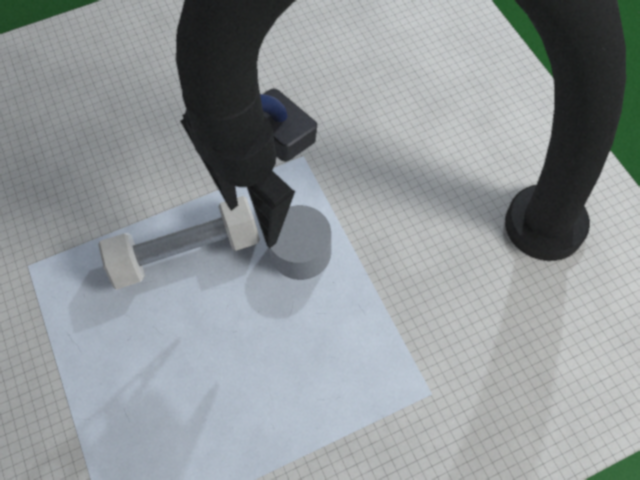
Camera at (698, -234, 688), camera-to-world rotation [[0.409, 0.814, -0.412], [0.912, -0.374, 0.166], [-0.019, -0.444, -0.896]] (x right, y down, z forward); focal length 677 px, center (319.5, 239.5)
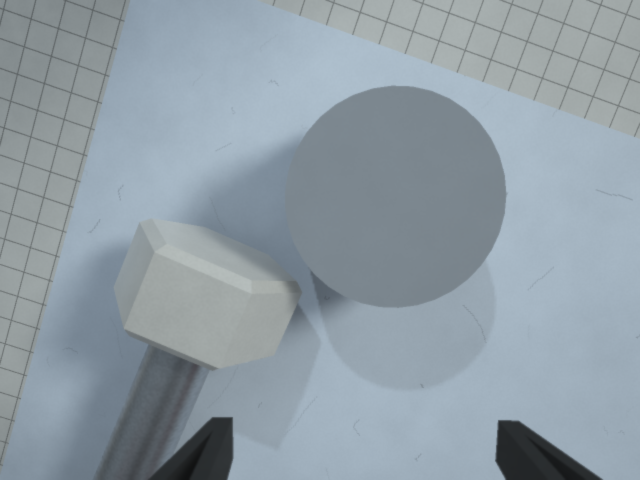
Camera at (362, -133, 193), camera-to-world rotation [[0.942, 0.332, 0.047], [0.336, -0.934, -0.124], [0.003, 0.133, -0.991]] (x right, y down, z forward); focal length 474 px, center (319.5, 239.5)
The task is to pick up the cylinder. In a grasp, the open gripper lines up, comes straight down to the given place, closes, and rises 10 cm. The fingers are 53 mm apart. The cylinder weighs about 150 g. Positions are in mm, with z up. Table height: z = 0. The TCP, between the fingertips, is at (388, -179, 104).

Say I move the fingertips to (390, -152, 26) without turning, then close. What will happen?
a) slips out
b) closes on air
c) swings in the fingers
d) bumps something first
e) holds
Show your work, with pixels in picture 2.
Open fingertips: (300, 253) and (448, 255)
Their height above the table: 26 mm
Way in: a finger hits the cylinder at (466, 251).
Answer: d
